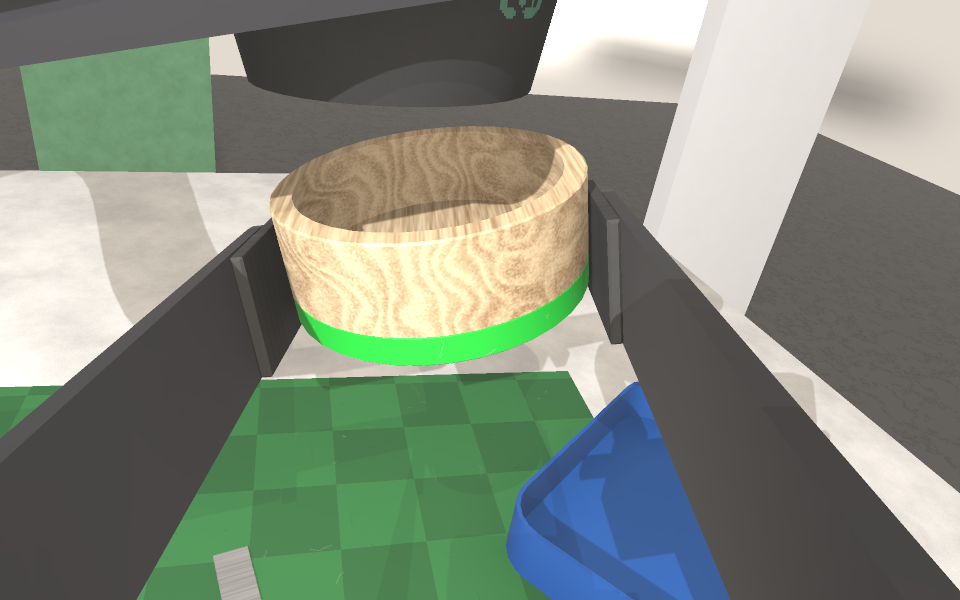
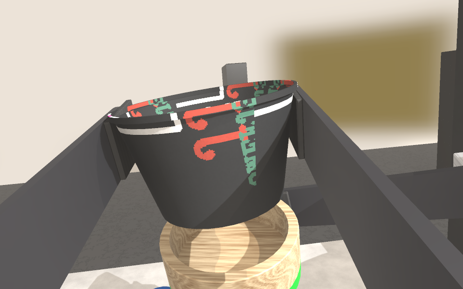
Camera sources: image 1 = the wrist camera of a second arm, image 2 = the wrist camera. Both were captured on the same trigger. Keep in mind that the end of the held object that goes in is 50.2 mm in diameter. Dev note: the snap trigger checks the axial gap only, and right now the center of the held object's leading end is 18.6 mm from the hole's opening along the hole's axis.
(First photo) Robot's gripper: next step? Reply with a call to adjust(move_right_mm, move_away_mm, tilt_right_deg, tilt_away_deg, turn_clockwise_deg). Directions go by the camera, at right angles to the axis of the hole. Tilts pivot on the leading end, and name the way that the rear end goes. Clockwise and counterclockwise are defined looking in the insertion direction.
adjust(4.1, 0.3, -9, -3, 0)
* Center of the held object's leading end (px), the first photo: x=392, y=80
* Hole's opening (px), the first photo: x=428, y=173
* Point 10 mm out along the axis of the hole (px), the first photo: x=421, y=123
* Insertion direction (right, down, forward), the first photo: [0.09, 0.86, 0.51]
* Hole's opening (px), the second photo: x=228, y=226
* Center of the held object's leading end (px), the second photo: x=222, y=196
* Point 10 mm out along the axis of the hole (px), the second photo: x=225, y=208
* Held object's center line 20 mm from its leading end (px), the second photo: x=214, y=151
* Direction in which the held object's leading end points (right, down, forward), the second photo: [0.16, 0.96, 0.24]
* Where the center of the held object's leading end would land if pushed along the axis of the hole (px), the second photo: x=228, y=232
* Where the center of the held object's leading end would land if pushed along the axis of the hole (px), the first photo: x=407, y=177
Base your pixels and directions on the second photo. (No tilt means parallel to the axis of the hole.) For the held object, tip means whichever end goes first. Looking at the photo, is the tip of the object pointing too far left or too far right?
It's pointing too far right.
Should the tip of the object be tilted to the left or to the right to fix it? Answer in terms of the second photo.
The tip should be tilted to the left.
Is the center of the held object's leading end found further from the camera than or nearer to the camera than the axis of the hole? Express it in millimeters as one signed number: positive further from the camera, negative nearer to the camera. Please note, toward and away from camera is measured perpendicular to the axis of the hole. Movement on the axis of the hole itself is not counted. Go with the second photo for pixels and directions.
-4.1
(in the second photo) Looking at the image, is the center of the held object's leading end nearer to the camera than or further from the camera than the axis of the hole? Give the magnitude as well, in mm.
4.1 mm nearer
